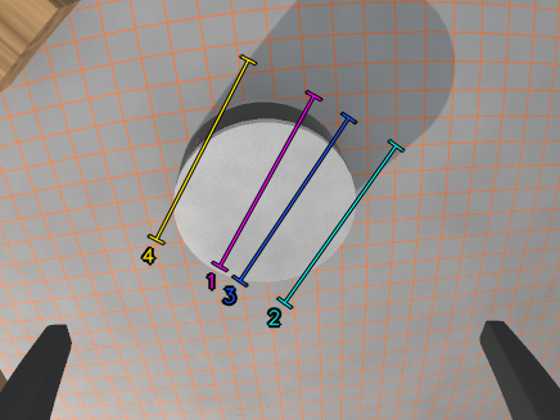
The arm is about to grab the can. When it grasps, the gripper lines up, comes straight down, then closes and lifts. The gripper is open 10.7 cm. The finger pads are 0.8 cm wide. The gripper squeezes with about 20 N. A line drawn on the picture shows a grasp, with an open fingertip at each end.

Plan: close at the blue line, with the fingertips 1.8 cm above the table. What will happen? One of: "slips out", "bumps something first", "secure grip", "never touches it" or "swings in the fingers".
secure grip
